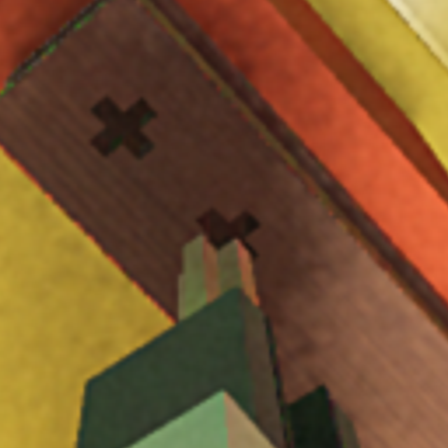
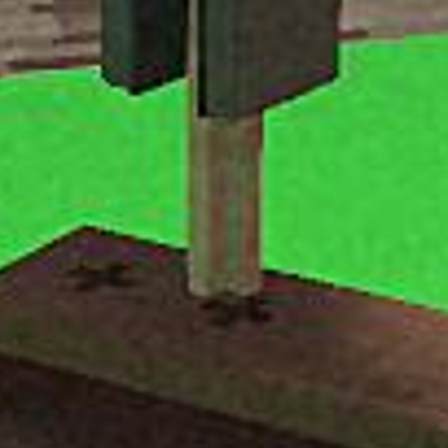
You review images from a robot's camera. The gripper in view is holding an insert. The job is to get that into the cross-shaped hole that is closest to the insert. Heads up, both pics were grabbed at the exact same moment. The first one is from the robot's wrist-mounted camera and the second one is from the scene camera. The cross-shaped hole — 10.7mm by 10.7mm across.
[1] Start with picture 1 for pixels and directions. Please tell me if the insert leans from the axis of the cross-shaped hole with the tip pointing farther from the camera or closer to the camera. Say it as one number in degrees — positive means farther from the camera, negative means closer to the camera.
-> -2
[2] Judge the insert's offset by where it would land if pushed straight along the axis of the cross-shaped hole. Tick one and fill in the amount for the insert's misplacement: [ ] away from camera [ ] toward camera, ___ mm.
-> Away from camera, 2 mm
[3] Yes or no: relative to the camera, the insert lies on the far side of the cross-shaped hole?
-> Yes
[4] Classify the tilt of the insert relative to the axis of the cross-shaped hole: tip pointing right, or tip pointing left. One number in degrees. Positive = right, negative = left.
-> -2
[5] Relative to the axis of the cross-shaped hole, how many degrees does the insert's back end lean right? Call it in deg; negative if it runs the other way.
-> 2
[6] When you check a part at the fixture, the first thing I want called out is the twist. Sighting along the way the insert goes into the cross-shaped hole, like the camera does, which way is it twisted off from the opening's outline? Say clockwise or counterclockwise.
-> clockwise
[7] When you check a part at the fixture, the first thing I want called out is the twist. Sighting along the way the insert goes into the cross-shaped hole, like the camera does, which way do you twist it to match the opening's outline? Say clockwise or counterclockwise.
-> counterclockwise
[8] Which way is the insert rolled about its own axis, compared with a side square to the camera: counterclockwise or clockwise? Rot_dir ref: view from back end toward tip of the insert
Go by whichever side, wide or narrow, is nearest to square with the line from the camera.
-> Counterclockwise
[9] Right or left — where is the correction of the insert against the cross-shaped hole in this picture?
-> Right
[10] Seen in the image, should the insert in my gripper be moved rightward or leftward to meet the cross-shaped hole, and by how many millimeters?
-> Rightward, 2 mm
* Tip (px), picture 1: (213, 264)
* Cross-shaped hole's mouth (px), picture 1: (227, 238)
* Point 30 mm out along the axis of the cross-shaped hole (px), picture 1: (232, 350)
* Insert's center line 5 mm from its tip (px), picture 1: (215, 282)
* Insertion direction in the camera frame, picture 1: [0.04, -0.27, 0.96]
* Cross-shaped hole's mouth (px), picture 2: (237, 311)
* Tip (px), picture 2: (223, 283)
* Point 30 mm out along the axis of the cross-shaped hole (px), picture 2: (228, 108)
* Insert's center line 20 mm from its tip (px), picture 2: (224, 149)
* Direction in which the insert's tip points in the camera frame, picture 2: [-0.05, 0.95, 0.32]
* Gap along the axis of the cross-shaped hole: 0.5 cm
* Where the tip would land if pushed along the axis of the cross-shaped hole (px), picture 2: (225, 318)
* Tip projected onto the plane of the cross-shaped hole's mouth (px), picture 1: (213, 248)
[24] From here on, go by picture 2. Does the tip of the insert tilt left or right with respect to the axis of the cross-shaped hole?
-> Left
